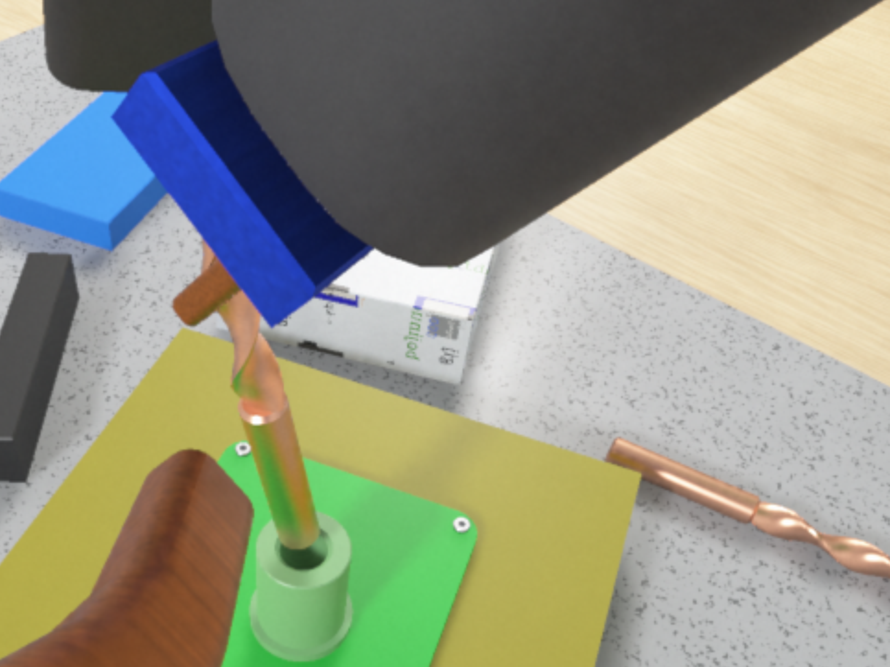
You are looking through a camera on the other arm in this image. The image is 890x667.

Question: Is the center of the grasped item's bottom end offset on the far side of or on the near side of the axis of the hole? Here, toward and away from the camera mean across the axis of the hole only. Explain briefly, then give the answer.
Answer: Bottom at (299, 533), hole at (303, 547)
Gap along the axis ≈ 4.3 mm
Pushed straight in, it lands at (299, 543)
Its miss has a component of 3.8 px to the far side
Scale that way ≈ 3.33 px/mm
Offset = 3.8 / 3.33 = 1.1 mm
Answer: far side
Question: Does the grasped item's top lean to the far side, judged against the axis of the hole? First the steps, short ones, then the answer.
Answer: Bottom at (299, 533)
50 mm back along its center line: (263, 404)
If it were straight, that would be at (304, 391)
The difference has a component of 11.5 px to the near side
At about 3.53 px/mm, that's 11.5 / 3.53 = 3.3 mm
Its top leans asin(3.3 / 50) = 4° that way, so its bottom points to the far side
Answer: no
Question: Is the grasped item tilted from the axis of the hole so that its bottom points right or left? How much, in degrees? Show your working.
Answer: Bottom at (299, 533)
50 mm back along its center line: (263, 404)
If it were straight, that would be at (304, 391)
The difference has a component of 40.8 px left
At about 4.86 px/mm, that's 40.8 / 4.86 = 8.4 mm
Its top leans asin(8.4 / 50) = 10° that way, so its bottom points right
Answer: right, 10°
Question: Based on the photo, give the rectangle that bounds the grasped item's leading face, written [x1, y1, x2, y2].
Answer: [282, 518, 316, 547]
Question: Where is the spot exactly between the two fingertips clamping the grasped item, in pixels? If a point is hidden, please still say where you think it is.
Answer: (220, 287)
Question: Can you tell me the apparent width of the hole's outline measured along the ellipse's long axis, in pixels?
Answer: 49 px
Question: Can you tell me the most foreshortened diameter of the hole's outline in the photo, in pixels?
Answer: 40 px
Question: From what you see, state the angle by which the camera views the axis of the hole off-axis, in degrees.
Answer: 35°
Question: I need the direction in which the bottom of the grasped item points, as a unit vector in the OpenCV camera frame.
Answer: [0.14, 0.61, 0.78]
